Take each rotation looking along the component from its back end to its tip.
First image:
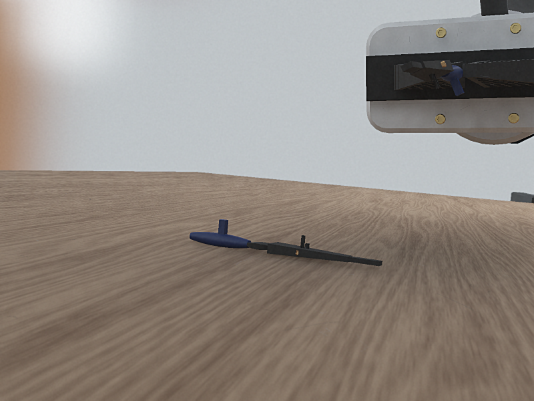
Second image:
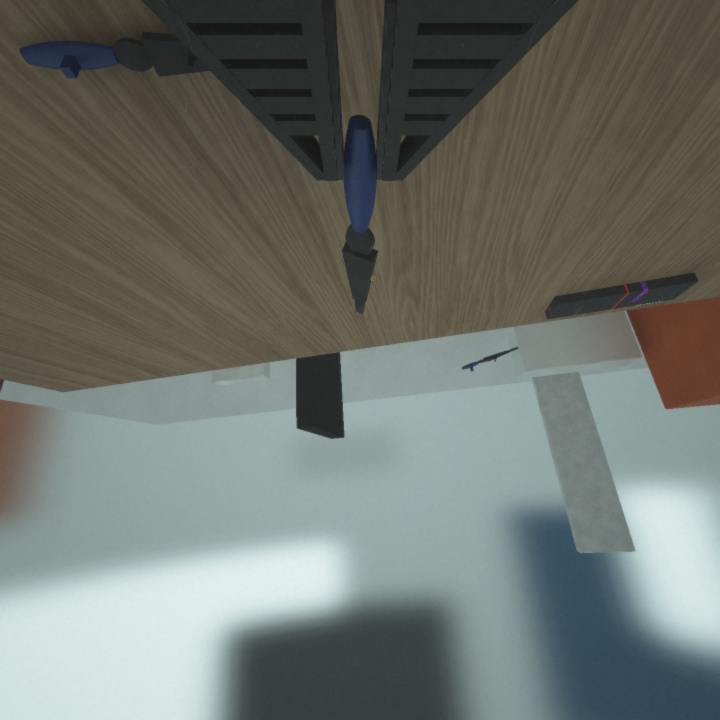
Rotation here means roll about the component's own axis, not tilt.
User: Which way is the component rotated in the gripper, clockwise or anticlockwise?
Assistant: clockwise
